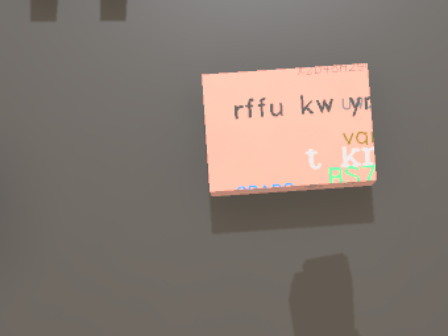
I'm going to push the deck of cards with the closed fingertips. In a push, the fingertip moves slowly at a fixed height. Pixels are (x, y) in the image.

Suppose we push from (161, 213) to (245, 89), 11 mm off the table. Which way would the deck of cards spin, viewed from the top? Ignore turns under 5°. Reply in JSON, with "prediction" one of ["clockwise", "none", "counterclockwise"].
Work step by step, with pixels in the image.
In the image, it goes mostly up.
The center of mass is at (288, 131).
The push's line passes left of the center of mass.
Pushing up, left of the center of mass, turns it clockwise.
Answer: {"prediction": "clockwise"}
